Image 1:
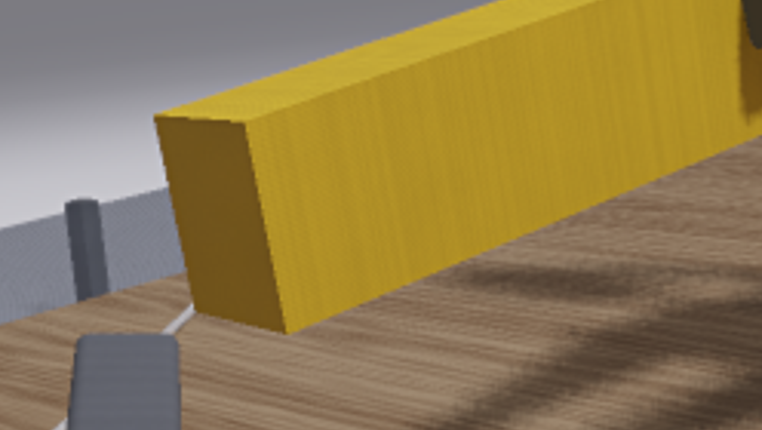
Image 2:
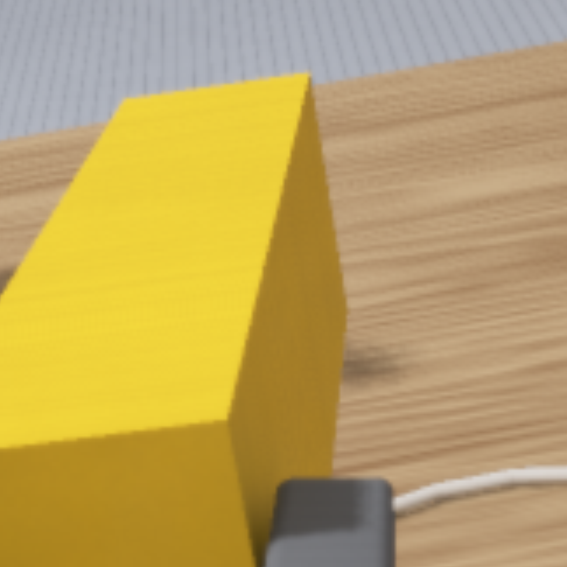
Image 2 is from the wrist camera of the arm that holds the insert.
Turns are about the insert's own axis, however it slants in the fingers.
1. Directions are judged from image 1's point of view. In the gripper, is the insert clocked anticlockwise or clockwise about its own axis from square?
clockwise
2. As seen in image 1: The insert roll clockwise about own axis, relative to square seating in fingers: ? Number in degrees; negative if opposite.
7
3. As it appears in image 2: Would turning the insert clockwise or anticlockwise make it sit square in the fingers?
clockwise
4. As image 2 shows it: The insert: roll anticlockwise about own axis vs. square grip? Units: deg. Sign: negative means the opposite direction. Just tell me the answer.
7
